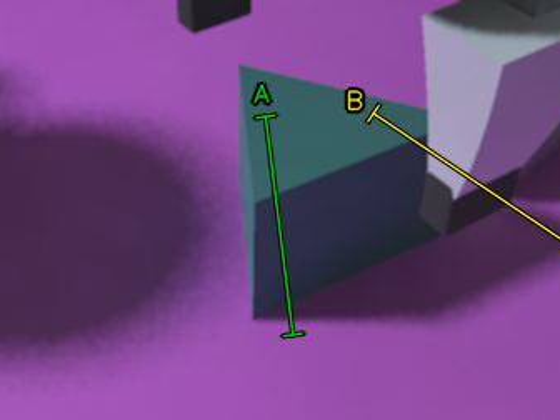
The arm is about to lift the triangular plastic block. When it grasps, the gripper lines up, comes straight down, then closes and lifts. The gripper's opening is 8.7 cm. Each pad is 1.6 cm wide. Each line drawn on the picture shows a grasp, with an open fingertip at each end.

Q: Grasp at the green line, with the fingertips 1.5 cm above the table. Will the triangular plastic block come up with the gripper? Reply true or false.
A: true
